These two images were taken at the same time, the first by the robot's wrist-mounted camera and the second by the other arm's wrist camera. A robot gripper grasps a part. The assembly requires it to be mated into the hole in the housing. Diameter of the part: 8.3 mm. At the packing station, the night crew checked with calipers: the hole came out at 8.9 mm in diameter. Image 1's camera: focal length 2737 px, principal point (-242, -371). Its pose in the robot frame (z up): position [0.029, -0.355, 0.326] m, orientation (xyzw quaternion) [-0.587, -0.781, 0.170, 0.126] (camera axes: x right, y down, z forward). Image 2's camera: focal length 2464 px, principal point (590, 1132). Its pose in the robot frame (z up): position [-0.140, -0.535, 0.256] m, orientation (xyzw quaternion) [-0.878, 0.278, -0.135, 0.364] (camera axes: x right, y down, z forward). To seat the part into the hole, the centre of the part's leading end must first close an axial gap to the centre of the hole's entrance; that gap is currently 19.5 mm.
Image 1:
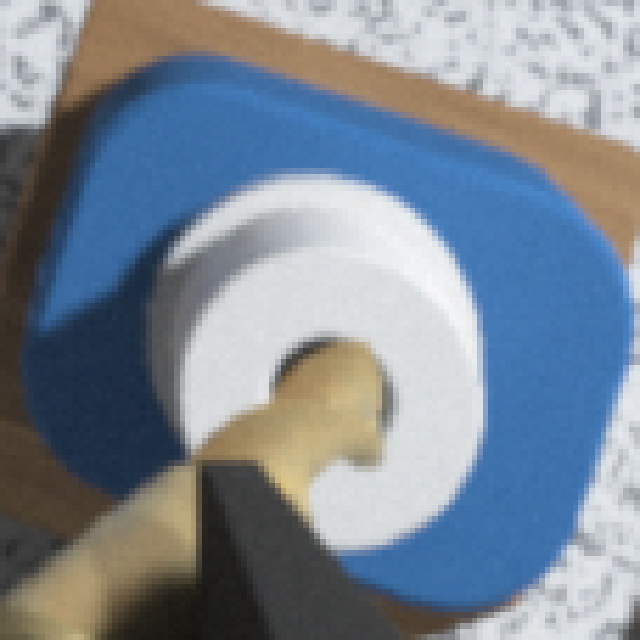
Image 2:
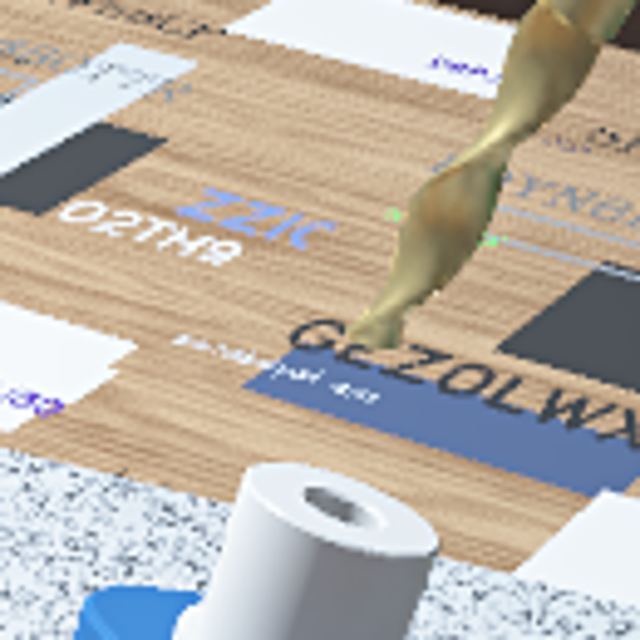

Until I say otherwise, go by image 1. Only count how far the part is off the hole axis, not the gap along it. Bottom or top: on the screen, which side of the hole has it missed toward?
top

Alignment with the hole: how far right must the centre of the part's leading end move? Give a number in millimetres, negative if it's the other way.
0

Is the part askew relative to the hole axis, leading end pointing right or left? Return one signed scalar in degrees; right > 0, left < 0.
+16
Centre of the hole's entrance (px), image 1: (328, 400)
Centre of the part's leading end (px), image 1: (354, 400)
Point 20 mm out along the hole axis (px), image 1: (348, 470)
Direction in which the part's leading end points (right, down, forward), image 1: [0.41, 0.06, 0.91]
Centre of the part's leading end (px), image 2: (372, 338)
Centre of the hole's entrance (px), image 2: (344, 507)
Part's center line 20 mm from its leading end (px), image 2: (470, 182)
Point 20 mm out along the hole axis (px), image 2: (404, 336)
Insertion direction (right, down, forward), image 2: [-0.37, 0.80, 0.48]
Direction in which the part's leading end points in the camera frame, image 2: [-0.55, 0.60, 0.58]
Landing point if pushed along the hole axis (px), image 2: (314, 506)
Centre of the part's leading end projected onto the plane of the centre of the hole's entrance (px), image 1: (333, 338)
